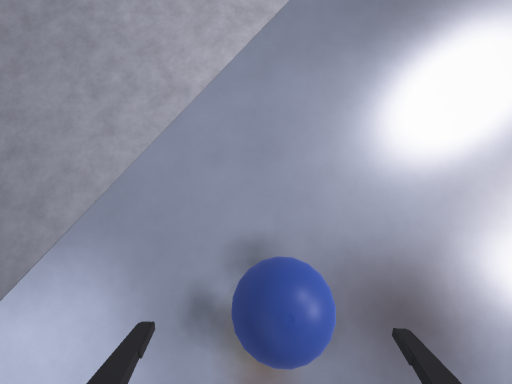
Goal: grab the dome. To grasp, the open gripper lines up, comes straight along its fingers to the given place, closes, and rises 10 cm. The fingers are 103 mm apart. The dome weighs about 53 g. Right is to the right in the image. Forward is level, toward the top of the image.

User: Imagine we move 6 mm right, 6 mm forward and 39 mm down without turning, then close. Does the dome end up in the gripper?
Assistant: No
